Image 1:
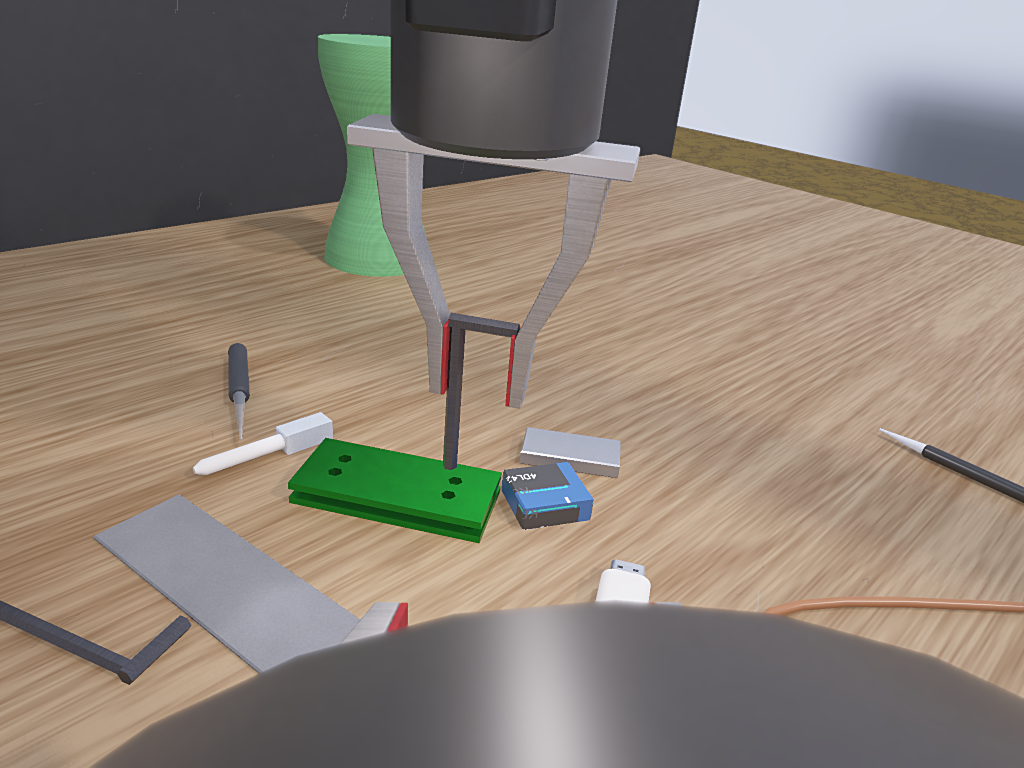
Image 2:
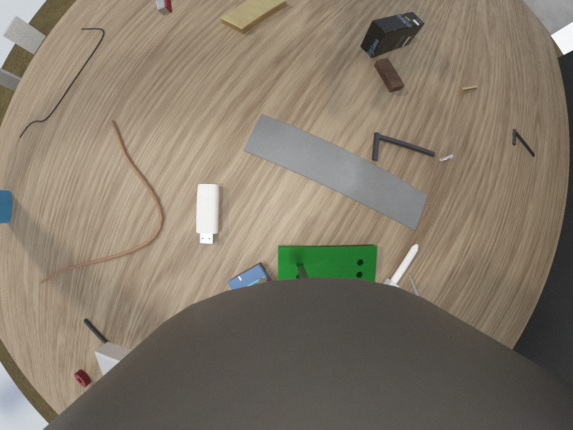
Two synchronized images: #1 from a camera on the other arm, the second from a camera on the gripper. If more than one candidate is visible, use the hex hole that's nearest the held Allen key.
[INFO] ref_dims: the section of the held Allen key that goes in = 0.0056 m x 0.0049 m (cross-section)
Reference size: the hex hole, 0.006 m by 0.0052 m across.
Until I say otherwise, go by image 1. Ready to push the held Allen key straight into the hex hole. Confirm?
Yes. It's lined up and straight, so guide it straight in.
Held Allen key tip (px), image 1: [449, 466]
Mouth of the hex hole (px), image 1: [448, 494]
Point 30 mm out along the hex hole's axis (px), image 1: [452, 429]
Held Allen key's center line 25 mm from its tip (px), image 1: [453, 410]
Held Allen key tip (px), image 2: [301, 268]
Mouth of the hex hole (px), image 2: [299, 264]
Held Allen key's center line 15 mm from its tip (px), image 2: [303, 274]
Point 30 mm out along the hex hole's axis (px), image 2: [303, 275]
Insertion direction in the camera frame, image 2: [0.00, -0.03, 1.00]
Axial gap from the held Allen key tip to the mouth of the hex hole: 13.3 mm
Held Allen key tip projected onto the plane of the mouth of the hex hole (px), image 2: [300, 264]
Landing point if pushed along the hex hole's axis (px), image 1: [448, 494]
